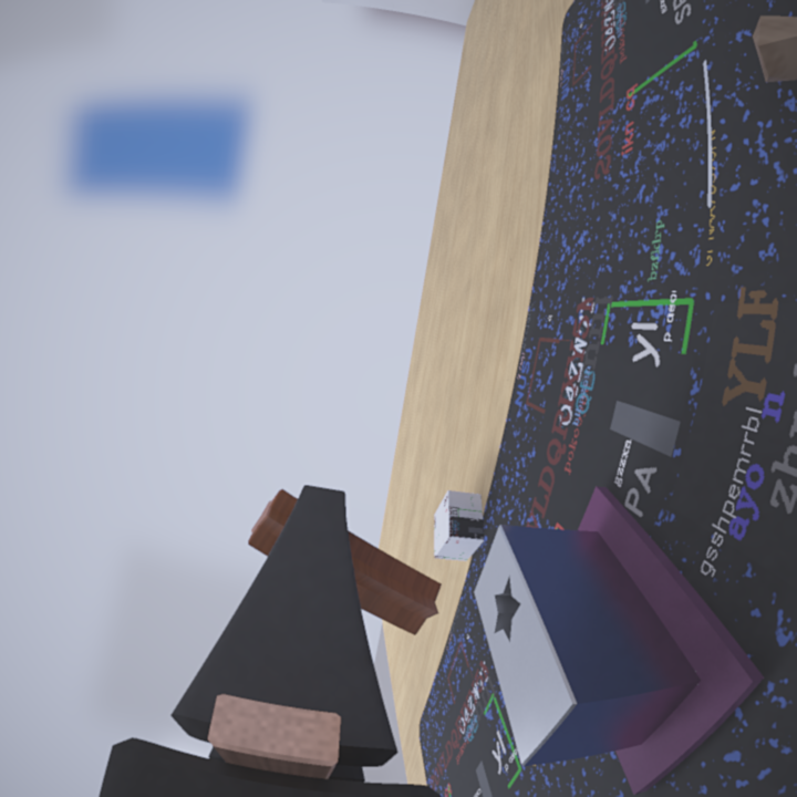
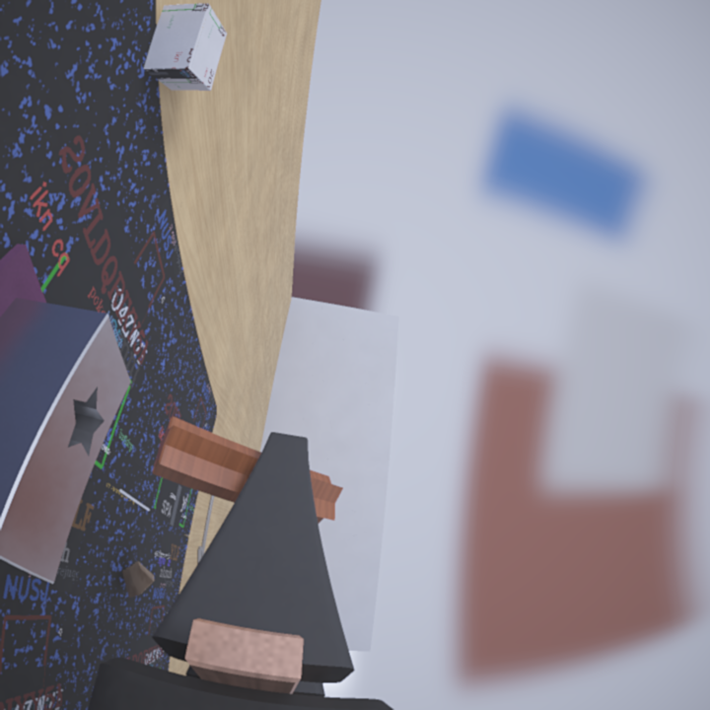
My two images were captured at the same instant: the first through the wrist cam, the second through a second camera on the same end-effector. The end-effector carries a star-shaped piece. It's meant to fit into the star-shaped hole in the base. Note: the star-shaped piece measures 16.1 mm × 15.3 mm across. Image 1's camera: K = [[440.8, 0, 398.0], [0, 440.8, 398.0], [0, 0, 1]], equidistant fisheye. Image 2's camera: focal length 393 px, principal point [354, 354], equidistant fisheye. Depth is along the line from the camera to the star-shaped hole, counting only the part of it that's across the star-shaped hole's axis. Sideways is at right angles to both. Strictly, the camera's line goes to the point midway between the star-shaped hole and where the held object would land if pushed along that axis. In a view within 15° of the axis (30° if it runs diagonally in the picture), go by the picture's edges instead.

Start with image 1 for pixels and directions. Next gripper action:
Tilt the star-shaped piece's back end 19.9 degrees toward the bottom of the picture and 17.6 degrees to the far side, pivoting on its tip. Turn it 14.4 degrees counterclockwise, as seen from its back end. Shift the star-shaped piece 0.8 mm toward the top of the picture. Then slide it straight in.
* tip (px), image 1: [425, 608]
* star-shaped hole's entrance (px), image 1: [505, 610]
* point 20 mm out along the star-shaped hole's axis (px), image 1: [438, 606]
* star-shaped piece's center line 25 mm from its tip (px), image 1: [349, 568]
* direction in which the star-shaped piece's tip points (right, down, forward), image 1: [0.80, 0.57, 0.20]
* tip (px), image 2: [162, 444]
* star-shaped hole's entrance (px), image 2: [86, 422]
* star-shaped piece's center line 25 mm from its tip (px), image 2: [249, 477]
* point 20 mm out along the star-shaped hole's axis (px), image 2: [150, 438]
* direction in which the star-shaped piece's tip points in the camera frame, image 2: [-0.80, -0.42, -0.44]
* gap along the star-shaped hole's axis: 23.8 mm
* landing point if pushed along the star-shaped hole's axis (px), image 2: [85, 424]
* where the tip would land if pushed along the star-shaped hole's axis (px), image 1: [505, 612]
